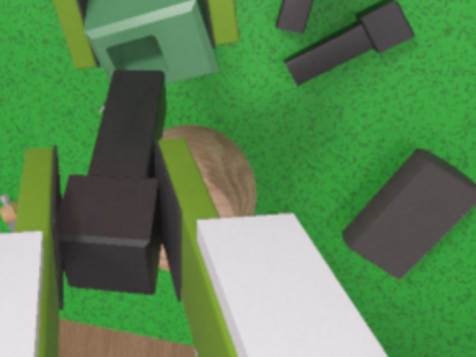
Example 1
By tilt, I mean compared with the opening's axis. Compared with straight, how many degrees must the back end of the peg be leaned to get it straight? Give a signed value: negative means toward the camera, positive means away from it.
+4°

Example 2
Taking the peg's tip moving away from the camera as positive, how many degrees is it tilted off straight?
4°

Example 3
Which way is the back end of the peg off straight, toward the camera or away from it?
Toward the camera, by 4°.

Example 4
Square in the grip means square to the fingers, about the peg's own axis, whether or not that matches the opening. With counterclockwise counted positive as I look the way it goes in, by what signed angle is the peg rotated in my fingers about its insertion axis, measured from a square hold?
5°

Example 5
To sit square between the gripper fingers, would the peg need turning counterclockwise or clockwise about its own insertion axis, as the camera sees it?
Clockwise

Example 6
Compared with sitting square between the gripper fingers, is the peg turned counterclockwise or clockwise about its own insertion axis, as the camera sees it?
Counterclockwise

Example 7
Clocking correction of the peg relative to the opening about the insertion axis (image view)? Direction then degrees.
CCW 14 deg

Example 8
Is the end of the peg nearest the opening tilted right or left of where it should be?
right

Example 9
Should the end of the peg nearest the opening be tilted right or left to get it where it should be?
left

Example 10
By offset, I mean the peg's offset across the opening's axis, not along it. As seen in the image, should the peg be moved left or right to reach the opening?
Left

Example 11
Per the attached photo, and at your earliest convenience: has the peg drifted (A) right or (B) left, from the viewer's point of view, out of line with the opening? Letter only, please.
A

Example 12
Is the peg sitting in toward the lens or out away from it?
out

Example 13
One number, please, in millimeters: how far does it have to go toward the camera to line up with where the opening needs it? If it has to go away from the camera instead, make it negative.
+2 mm
